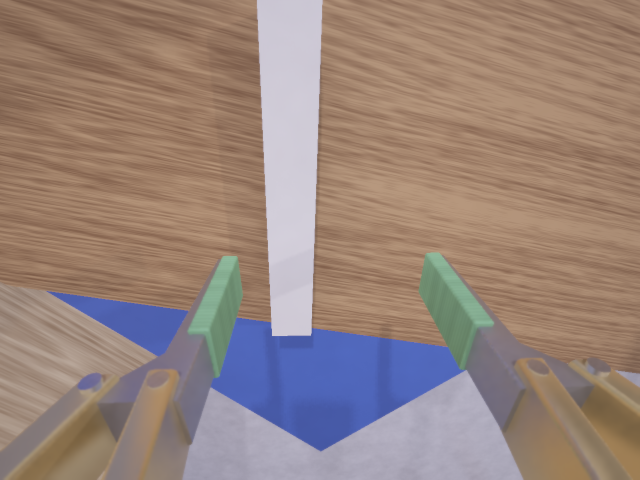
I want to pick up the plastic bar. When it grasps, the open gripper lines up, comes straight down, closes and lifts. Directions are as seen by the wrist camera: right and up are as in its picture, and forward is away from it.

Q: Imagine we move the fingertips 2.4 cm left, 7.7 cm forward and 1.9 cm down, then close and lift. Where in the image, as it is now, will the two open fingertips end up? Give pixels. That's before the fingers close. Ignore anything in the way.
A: (234, 291) and (348, 289)

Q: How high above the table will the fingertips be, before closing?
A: 0.9 cm

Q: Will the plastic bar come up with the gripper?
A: Yes
